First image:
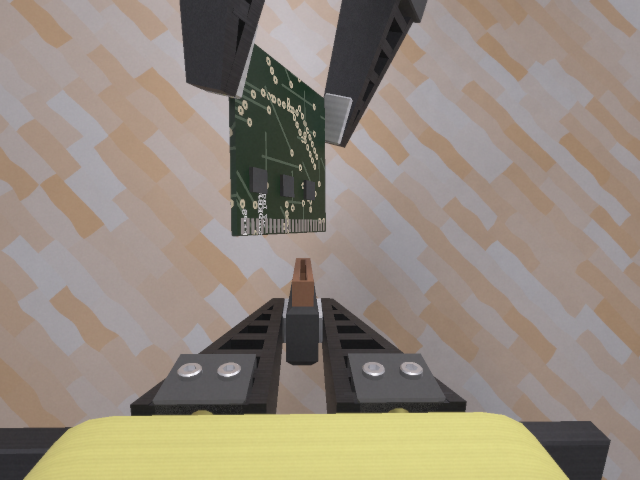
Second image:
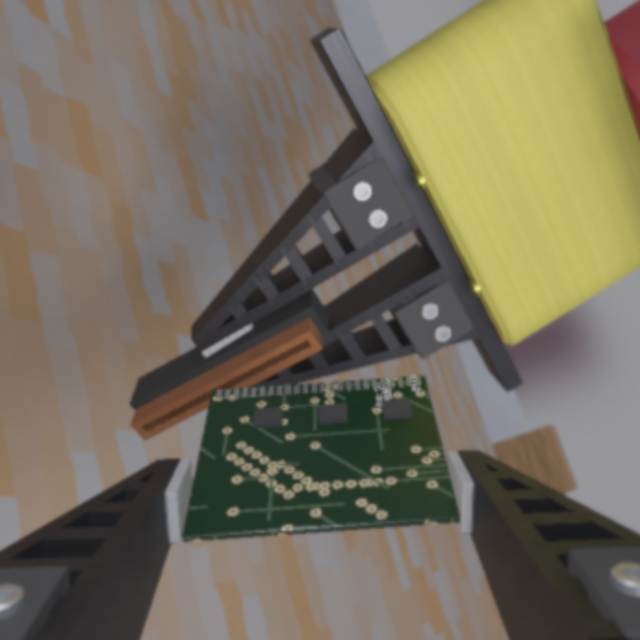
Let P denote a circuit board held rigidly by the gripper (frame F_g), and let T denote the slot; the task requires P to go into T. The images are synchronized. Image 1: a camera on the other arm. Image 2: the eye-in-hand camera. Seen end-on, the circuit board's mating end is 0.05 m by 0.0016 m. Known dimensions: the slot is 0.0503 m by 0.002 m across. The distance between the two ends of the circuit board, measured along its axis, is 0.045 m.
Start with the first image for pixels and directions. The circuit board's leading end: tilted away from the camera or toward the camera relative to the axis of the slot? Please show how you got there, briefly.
If it were straight, the circuit board would be seen about 87° from end-on
It's seen about 89° from end-on
Its rear end leans 89 - 87 = 2° away from the camera, so its leading end points toward the camera
=> Toward

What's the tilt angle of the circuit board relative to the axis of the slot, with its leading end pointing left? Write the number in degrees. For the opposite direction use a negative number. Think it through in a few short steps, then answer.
Leading end at x=288, y=233
30 mm back along its center line: x=287, y=125
If it were straight, that would be at x=289, y=124
The difference has a component of 2.3 px left
At about 3.64 px/mm, that's 2.3 / 3.64 = 0.6 mm
Its rear end leans asin(0.6 / 30) = 1° that way, so its leading end points right
=> -1

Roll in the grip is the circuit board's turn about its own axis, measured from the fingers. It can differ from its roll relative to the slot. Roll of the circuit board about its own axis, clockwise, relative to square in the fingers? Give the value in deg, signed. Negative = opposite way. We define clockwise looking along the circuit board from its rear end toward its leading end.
-3

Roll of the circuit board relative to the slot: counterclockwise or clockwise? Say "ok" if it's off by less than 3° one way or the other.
Clockwise

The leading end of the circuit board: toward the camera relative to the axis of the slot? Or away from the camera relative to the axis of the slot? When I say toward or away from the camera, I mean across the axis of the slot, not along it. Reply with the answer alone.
Toward

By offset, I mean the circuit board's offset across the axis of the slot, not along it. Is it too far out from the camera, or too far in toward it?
Too far in toward the camera, 25.0 mm.
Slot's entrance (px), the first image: x=303, y=267
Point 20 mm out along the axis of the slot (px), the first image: x=303, y=210
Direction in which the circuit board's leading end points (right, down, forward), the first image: [0.01, 1.00, 0.04]
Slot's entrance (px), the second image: x=224, y=388
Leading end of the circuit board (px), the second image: x=318, y=384
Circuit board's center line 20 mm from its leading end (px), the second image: x=319, y=440
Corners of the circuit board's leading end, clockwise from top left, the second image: x=214, y=389, x=422, y=375, x=422, y=380, x=215, y=394
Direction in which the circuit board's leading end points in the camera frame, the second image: [-0.05, -0.53, 0.85]
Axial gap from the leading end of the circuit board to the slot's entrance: 13.2 mm
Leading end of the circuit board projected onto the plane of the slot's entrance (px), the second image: x=317, y=355
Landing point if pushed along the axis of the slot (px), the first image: x=288, y=280

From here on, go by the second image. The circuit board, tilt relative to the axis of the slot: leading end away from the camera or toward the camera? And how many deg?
Toward, 2°

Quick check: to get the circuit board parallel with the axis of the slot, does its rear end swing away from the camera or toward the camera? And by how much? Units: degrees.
Toward, 2°

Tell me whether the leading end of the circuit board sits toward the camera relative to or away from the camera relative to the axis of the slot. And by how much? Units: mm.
Toward, 11.1 mm

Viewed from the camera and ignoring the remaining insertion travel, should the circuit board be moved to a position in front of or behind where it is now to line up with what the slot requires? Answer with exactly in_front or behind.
behind

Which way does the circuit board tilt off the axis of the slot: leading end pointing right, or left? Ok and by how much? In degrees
Right, 1°

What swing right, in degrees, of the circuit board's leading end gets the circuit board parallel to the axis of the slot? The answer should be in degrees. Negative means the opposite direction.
-1
